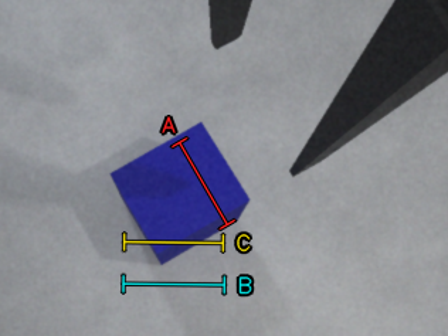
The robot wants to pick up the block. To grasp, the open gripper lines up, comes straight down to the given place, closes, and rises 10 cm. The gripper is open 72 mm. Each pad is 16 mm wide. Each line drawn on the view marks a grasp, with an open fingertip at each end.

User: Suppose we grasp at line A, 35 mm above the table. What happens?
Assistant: It's held firmly, and lifts cleanly.
